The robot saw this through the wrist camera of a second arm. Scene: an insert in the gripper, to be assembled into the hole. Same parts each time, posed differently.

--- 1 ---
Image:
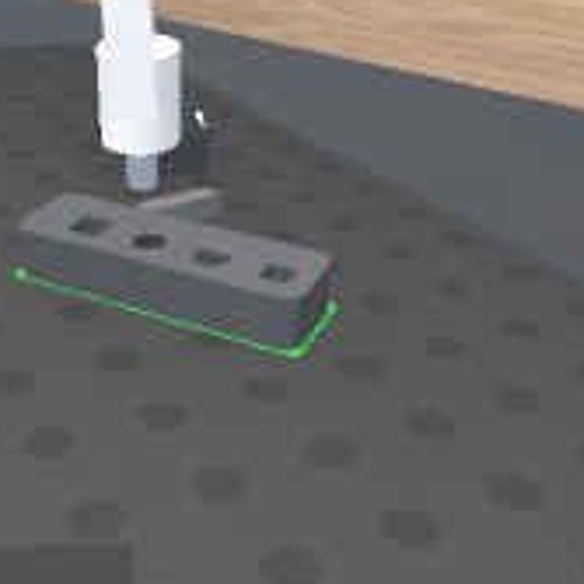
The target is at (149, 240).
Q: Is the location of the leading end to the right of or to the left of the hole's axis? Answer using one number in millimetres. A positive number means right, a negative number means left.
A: -2
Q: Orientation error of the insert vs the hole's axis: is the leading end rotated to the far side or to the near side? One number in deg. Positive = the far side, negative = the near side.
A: 2.9
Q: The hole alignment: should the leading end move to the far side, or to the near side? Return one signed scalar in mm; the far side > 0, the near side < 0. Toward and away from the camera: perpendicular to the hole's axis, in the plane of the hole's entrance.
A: 0
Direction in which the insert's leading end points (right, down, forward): [0.00, 0.89, 0.46]

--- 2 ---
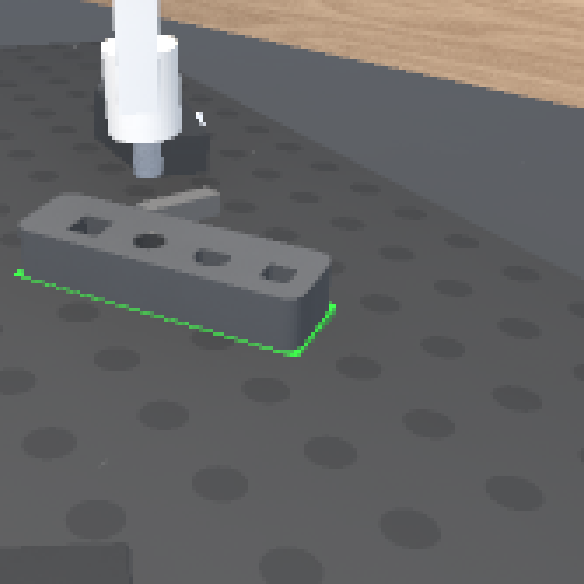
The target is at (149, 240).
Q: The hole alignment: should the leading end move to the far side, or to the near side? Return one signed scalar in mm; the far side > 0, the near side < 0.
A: -21
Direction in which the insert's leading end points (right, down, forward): [0.04, 0.91, 0.42]

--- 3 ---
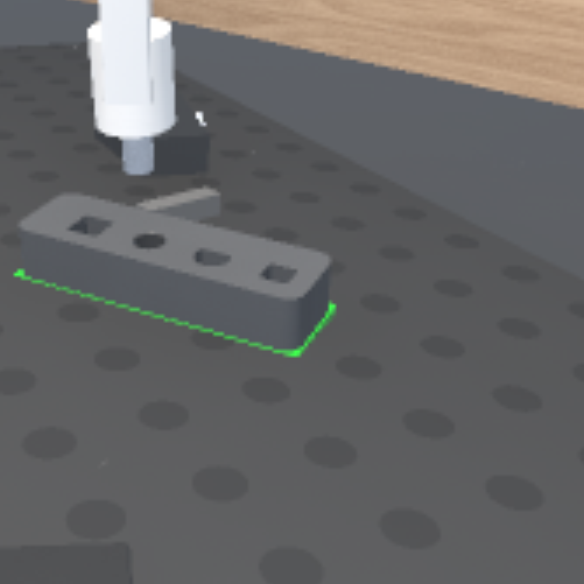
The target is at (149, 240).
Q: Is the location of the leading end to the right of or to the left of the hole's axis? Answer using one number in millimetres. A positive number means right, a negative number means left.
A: -2
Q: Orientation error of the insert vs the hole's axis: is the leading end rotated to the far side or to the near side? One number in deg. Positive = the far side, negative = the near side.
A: 1.5
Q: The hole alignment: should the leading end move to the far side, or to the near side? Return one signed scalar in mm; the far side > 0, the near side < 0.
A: -1
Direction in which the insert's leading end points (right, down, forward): [0.03, 0.90, 0.44]

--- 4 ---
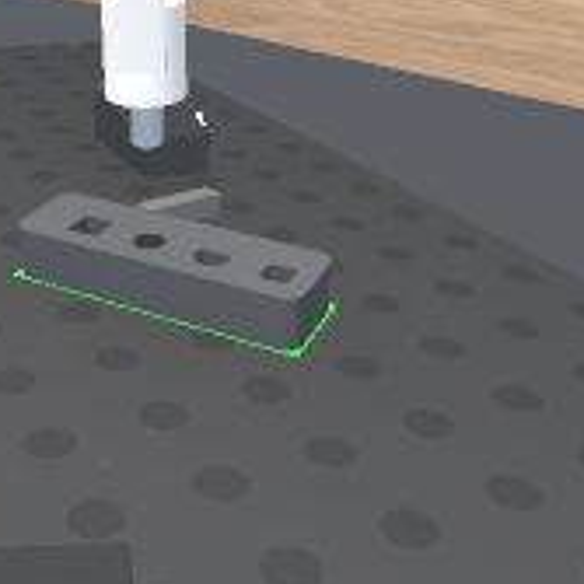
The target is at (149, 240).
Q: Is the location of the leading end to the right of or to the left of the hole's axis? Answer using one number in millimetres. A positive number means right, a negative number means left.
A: 0
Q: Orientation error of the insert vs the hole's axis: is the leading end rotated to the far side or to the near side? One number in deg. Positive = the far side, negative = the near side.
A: 0.0
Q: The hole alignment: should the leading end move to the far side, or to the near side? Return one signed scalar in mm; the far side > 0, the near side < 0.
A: 0
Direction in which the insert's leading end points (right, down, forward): [0.00, 0.91, 0.42]

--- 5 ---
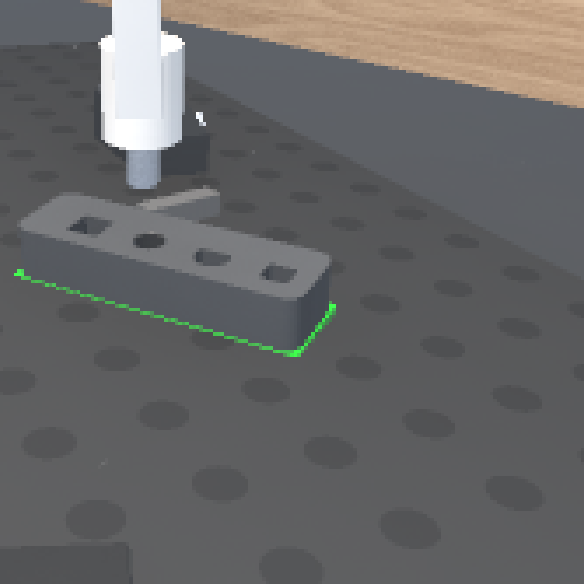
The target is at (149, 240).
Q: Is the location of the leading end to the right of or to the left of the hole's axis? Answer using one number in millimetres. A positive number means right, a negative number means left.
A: -1
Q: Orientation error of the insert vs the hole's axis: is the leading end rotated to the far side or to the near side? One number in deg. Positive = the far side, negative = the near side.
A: -0.4
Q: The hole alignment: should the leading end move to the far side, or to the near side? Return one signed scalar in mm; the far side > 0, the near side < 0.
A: 0
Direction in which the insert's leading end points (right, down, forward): [-0.02, 0.91, 0.41]

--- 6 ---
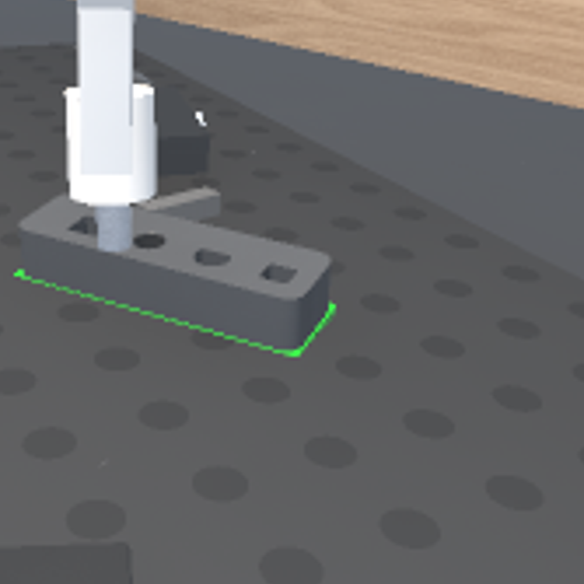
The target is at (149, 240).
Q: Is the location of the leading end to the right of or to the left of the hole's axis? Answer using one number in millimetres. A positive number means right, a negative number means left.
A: -9
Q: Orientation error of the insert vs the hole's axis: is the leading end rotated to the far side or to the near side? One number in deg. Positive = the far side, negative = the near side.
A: -9.9
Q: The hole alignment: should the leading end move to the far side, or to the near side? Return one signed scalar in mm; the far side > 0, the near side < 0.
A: 26
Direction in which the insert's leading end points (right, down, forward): [0.01, 0.97, 0.25]

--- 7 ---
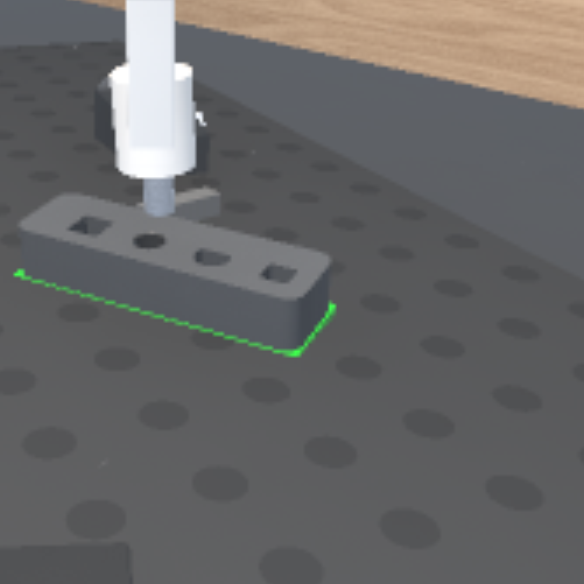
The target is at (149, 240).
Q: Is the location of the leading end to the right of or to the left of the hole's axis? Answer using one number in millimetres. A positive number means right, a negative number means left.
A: 3
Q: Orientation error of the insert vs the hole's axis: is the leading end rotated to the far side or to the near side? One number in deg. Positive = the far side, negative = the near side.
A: -2.0
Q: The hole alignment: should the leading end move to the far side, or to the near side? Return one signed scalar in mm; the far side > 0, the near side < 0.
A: 1
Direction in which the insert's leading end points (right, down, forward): [0.04, 0.92, 0.39]

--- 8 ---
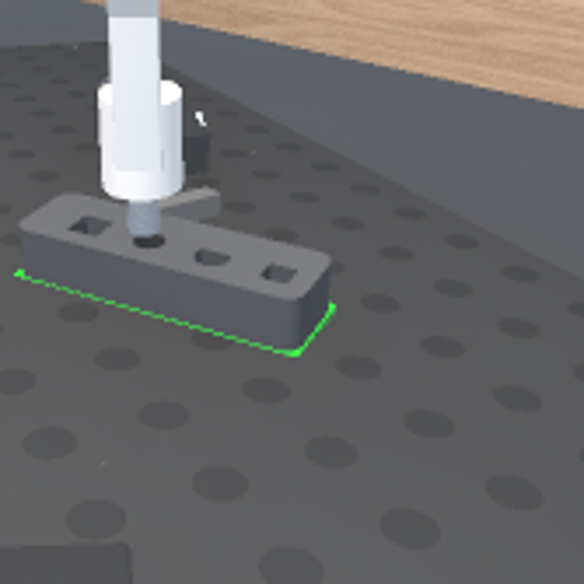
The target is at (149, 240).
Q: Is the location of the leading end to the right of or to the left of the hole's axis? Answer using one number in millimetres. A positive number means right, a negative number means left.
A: -1
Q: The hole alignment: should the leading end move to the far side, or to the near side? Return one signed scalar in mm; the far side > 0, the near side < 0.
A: 8
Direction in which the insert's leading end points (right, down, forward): [0.00, 0.91, 0.42]
